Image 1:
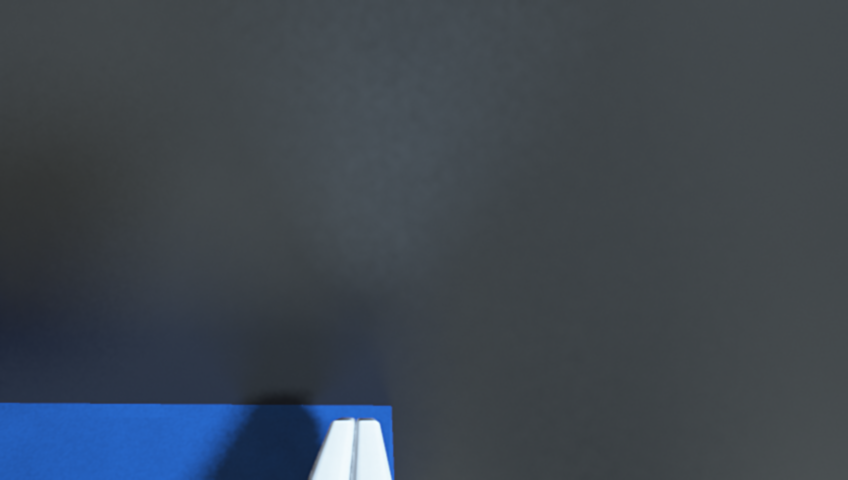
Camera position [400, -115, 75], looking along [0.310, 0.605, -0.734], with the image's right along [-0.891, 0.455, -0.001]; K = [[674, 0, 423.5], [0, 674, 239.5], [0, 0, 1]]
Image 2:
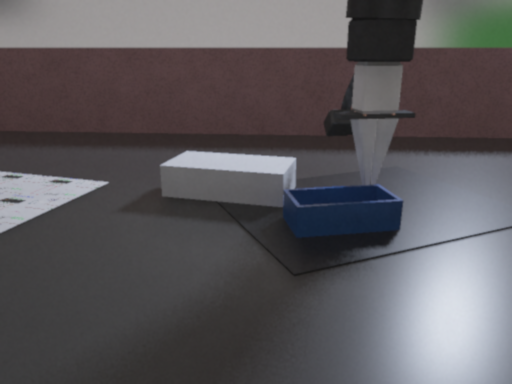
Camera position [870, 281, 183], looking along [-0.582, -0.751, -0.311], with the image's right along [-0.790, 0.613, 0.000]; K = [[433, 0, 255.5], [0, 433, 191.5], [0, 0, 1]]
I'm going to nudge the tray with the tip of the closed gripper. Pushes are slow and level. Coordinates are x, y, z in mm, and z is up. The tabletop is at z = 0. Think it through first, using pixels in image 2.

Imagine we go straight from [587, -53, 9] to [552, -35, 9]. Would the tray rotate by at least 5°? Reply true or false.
Center of mass: [340, 212]
Path: [273, 219] to [308, 217]
Looking along the push, its line passes 3 mm left of the center of mass.
That leaves almost no lever to turn it.
Answer: false
